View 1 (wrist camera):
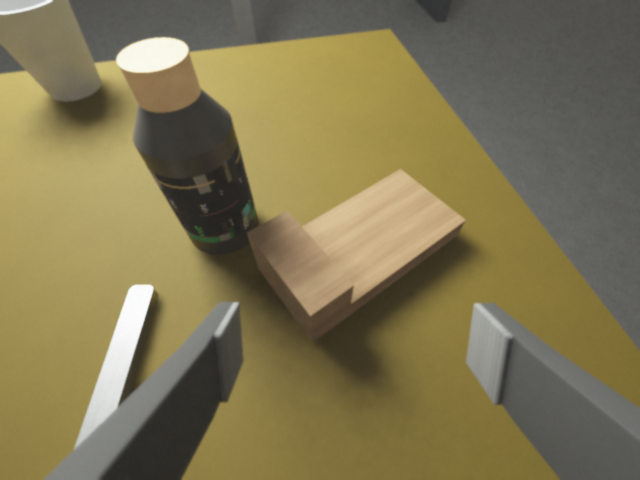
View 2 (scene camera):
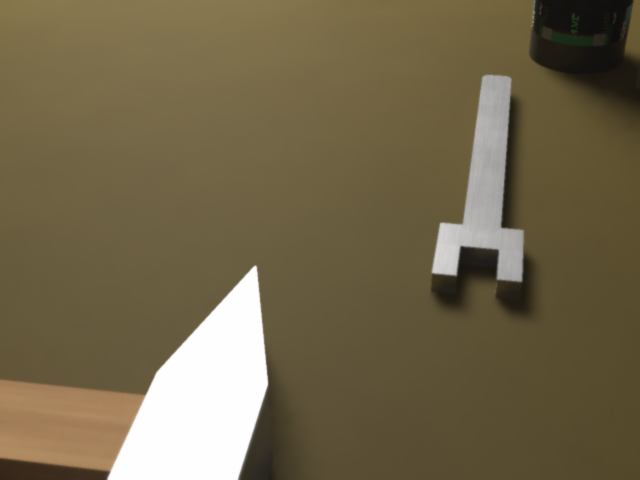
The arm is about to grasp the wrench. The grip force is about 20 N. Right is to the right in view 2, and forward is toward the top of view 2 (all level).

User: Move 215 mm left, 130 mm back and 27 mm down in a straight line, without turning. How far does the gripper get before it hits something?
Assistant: All the way
